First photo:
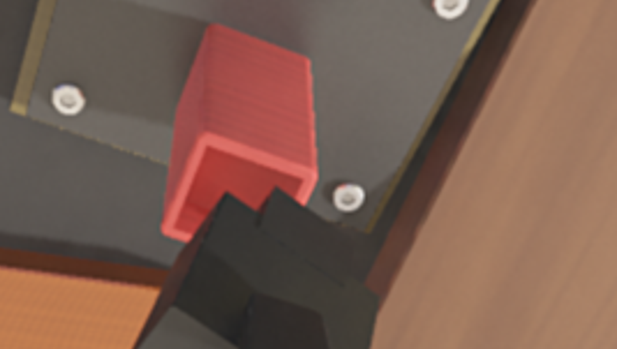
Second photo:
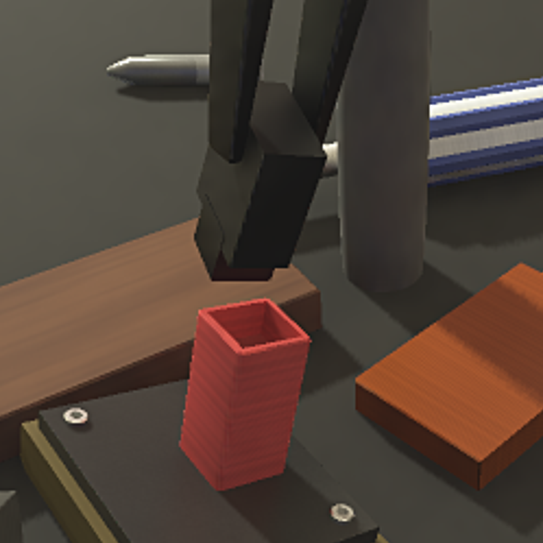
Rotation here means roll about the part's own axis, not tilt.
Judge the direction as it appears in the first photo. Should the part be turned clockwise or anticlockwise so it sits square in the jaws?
anticlockwise
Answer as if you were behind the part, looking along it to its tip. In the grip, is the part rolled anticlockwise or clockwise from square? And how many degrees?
clockwise, 11.6 degrees
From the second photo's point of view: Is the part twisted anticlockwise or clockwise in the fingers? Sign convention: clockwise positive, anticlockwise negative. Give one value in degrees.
11.6
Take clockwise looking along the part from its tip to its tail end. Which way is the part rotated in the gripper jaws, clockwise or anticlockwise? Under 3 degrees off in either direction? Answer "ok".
anticlockwise
